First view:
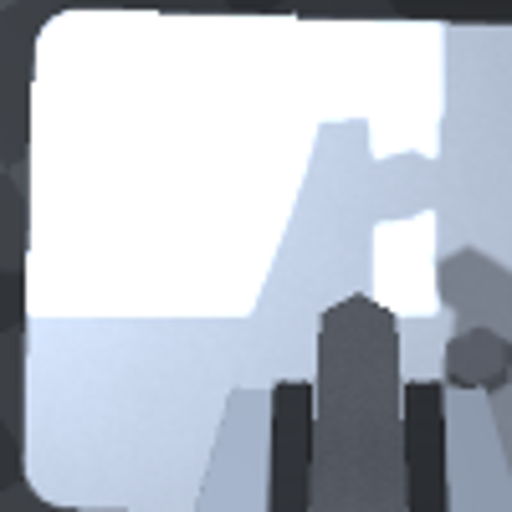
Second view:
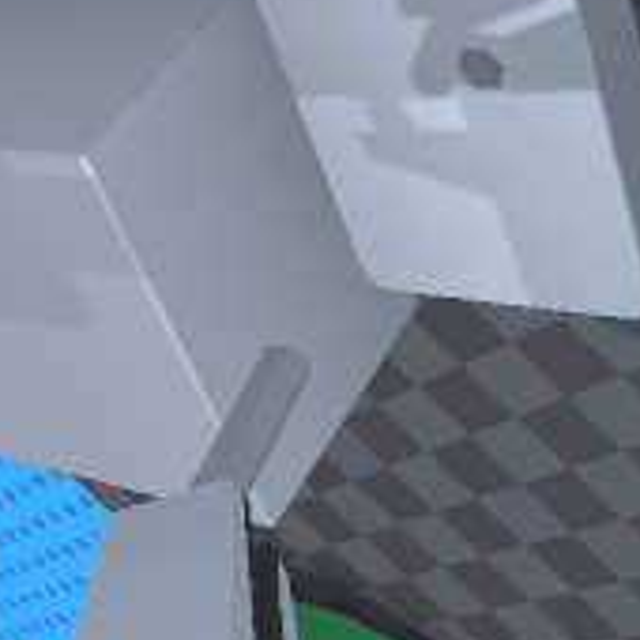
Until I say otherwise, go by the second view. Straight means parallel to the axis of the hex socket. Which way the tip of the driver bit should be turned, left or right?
It should be turned to the right.
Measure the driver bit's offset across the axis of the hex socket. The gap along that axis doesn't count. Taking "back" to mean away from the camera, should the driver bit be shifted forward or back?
forward
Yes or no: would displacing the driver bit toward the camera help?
Yes
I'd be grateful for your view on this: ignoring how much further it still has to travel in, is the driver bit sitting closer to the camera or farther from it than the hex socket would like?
farther
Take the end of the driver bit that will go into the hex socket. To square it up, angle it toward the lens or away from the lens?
Toward the lens
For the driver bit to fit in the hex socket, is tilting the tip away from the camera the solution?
No
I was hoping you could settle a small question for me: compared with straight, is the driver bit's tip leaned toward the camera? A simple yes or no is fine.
No
